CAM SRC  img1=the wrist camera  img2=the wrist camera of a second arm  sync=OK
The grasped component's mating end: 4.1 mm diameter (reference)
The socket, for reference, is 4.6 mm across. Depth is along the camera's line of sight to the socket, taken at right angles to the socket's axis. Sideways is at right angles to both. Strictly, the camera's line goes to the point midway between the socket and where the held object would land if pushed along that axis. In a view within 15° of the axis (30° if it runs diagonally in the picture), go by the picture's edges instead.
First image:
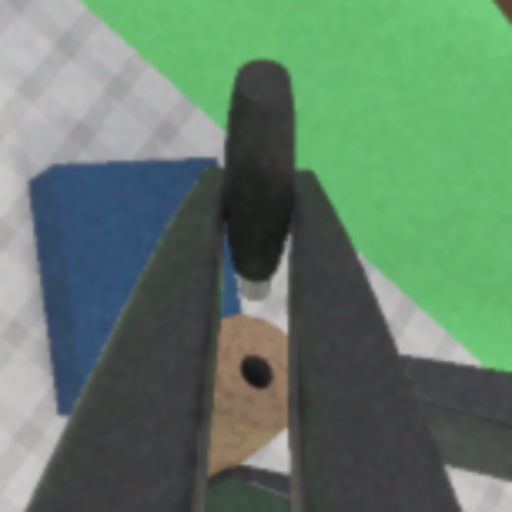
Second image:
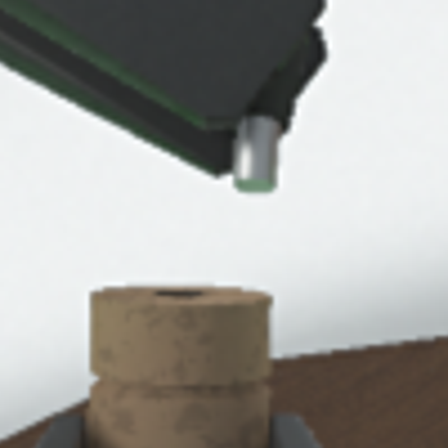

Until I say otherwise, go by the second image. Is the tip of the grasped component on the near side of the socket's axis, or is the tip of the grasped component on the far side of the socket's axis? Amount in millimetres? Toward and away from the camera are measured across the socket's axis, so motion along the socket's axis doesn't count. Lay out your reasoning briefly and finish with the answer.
The second image: tip at (254, 187), socket at (180, 293)
The first image: tip at (255, 288), socket at (256, 371)
Let g be the gap along the axis, d the offset away from the second image's camera, and s the offset to the right in the second image
s ≈ 6.4 mm
In the second image it looks 9.7 mm out along the axis: 0.99 g + 0.11 d = 9.7
In the first image it looks -7.9 mm across the axis (down is positive): -0.7 d - 0.72 s = -7.9
Solving: g = 9.3 mm, d = 4.7 mm
Answer: Far side, 4.7 mm
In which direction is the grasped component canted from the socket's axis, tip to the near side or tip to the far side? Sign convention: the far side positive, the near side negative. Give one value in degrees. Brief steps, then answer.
If it were straight, the grasped component would be seen about 87° from end-on
It's seen about 114° from end-on
Its rear end leans 114 - 87 = 27° to the far side, so its tip points to the near side
Answer: -27
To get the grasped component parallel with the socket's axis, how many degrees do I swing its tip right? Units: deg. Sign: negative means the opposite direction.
4
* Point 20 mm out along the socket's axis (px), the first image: (336, 302)
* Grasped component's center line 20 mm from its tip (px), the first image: (258, 193)
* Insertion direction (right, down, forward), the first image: [-0.48, 0.52, 0.70]
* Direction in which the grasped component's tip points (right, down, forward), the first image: [-0.04, 0.62, 0.78]
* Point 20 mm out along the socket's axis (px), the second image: (184, 62)
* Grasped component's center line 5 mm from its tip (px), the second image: (258, 136)
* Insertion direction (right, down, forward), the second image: [-0.02, 0.98, 0.19]
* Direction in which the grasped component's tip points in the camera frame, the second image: [-0.09, 0.96, -0.27]
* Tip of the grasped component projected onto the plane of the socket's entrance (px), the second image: (252, 289)
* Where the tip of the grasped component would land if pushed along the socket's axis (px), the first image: (222, 320)
